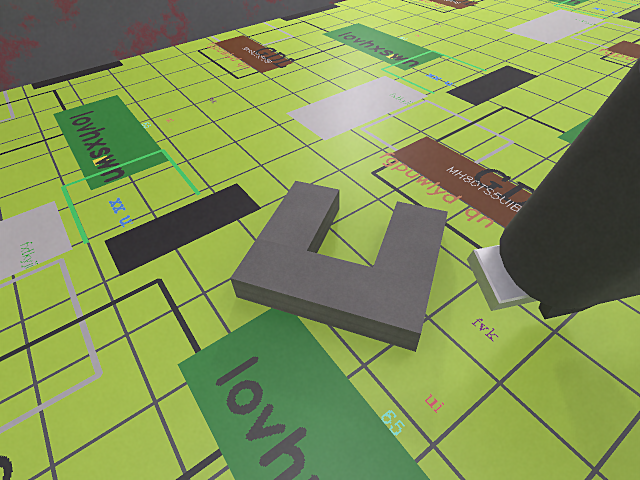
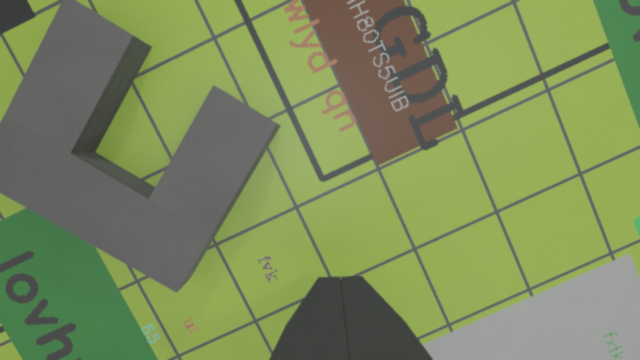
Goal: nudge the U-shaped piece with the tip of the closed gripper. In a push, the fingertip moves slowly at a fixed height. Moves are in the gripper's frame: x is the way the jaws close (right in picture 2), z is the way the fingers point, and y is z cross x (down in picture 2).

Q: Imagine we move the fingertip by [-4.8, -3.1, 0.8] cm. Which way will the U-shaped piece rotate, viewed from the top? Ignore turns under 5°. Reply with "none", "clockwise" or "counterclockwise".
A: none

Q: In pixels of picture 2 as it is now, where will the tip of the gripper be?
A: [200, 197]

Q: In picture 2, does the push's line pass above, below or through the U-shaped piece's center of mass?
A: Through it

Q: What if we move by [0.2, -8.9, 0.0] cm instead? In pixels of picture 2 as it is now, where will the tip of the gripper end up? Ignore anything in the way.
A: [346, 7]
